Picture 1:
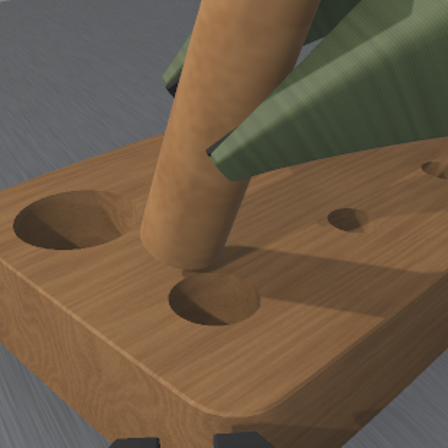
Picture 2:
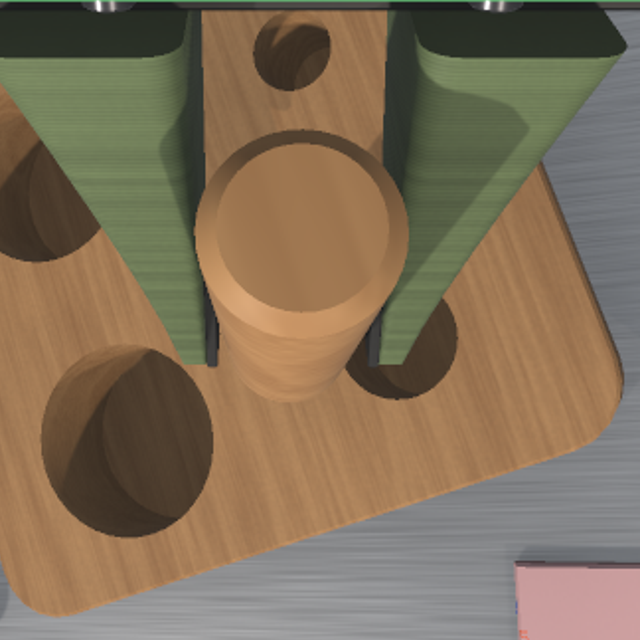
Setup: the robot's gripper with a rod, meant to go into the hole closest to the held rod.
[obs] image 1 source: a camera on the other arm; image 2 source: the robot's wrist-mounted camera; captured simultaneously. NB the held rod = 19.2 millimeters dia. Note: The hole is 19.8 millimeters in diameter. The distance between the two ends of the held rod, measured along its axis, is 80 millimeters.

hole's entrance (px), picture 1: (214, 297)
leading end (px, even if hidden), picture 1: (180, 244)
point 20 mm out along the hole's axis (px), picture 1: (215, 214)
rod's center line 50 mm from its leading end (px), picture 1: (242, 54)
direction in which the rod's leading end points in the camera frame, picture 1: [-0.24, 0.62, 0.74]
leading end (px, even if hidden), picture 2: (288, 343)
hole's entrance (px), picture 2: (396, 338)
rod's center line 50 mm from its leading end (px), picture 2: (295, 288)
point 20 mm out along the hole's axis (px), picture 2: (366, 336)
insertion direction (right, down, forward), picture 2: [0.33, 0.05, 0.94]
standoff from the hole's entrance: 5 mm
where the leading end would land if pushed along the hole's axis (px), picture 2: (296, 344)
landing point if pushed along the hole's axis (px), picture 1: (180, 260)
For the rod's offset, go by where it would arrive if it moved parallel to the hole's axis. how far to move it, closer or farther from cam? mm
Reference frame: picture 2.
closer, 17 mm
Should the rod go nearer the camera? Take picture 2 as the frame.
Yes
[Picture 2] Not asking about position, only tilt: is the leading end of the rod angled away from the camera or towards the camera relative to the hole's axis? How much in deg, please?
away, 19°
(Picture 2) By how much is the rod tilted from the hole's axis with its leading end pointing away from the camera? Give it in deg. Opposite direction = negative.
19
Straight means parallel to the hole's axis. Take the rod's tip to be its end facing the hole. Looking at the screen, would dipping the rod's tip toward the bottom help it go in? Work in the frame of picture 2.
No
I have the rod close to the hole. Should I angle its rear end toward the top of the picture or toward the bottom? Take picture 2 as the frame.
Bottom
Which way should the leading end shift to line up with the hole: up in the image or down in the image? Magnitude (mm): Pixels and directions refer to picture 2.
up, 2 mm
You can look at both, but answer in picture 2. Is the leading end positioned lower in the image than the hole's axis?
yes
